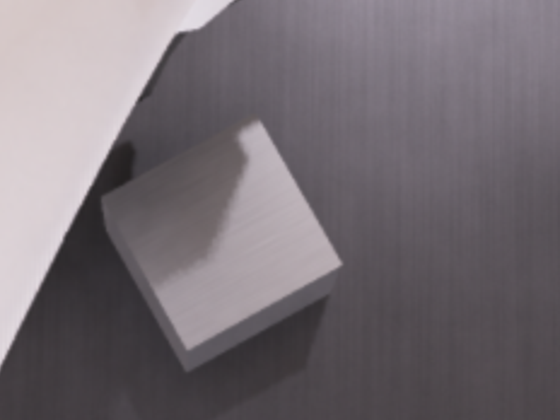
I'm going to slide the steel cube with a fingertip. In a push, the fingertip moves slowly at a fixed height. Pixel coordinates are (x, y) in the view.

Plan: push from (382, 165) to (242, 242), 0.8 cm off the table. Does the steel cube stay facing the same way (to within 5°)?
Yes.
